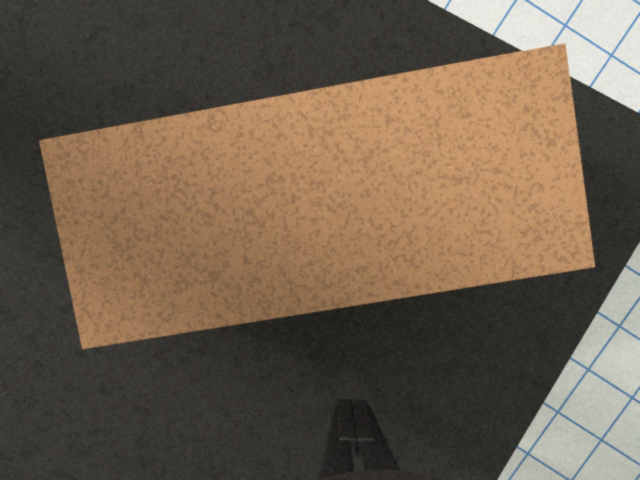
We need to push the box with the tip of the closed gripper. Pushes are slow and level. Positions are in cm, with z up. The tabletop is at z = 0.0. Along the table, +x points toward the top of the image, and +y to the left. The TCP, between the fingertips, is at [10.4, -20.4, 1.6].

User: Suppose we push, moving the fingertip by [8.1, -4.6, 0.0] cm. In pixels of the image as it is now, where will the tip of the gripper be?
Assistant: [469, 212]

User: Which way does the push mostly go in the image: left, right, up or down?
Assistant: up

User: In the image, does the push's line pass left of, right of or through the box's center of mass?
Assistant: Right of it

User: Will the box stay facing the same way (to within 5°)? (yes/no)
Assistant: no
